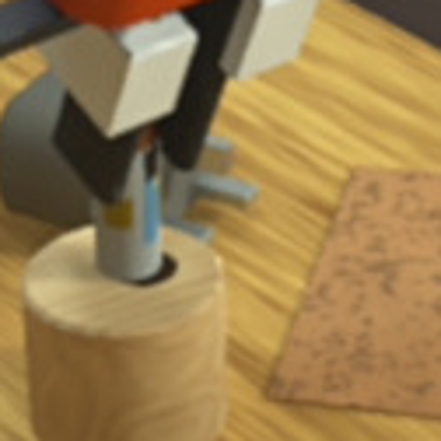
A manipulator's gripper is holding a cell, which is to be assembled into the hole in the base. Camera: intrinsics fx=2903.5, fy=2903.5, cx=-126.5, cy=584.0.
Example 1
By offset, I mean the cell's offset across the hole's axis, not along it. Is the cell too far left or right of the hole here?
left

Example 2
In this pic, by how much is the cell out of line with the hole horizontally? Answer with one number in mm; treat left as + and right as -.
+3.5 mm
